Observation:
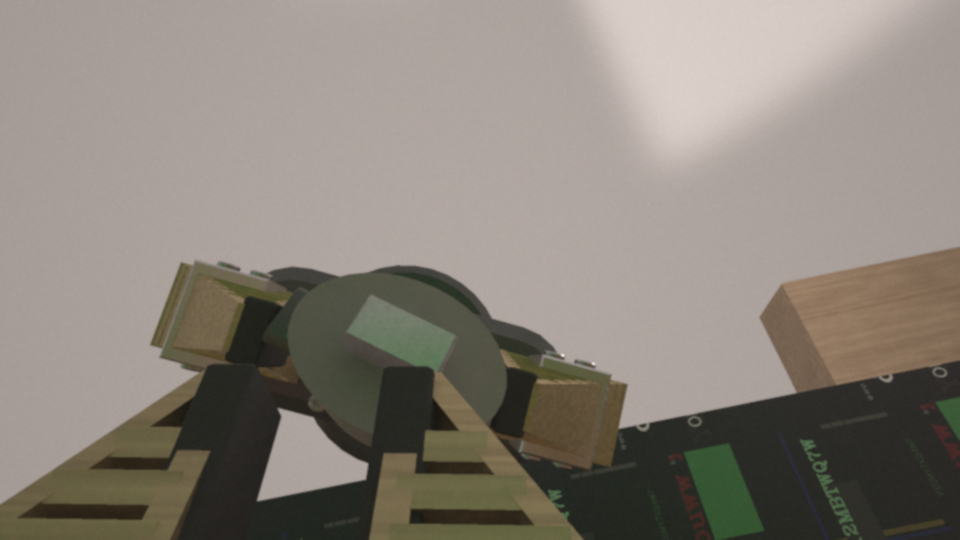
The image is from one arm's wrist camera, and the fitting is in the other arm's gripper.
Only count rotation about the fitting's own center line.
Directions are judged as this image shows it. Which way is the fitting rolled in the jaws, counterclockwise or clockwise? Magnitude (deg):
clockwise, 12°

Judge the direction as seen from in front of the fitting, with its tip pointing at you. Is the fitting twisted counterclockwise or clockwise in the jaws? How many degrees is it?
clockwise, 12°

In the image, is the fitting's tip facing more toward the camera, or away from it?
toward

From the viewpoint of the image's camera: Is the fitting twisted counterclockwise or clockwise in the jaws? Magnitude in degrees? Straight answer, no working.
clockwise, 12°

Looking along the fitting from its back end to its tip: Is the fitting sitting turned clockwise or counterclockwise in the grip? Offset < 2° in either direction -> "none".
counterclockwise
